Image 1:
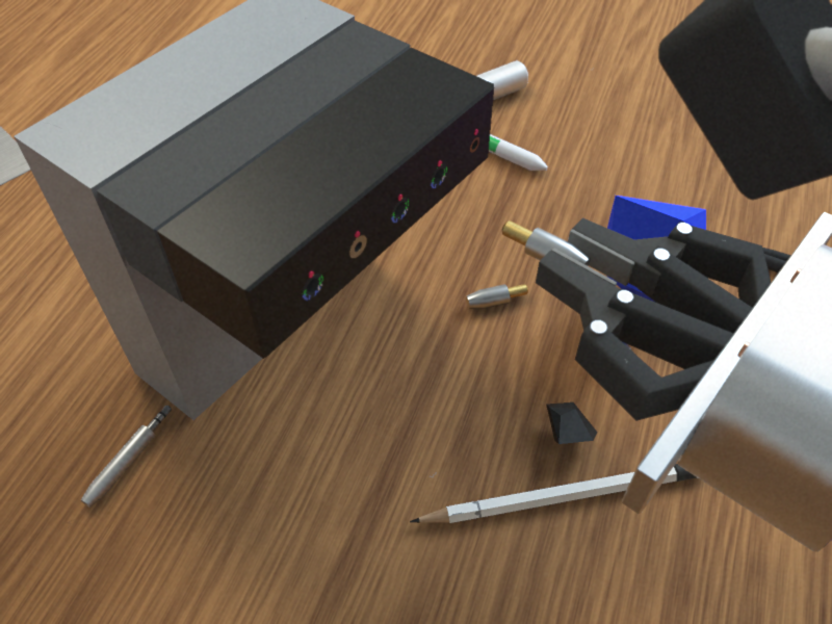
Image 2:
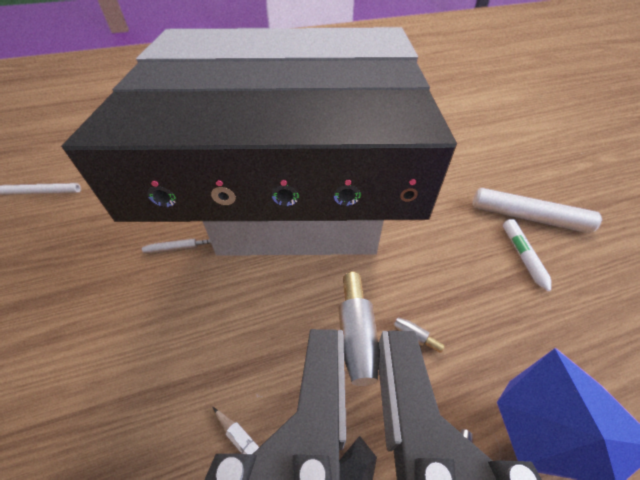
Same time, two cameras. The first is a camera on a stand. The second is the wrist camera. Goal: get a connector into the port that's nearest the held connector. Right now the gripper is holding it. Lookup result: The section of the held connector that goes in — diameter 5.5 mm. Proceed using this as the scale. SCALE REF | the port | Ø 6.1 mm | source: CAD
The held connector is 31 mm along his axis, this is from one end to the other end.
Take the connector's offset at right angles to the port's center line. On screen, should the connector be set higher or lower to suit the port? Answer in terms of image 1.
higher

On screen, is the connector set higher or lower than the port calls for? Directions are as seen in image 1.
lower

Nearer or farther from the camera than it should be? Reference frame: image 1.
farther
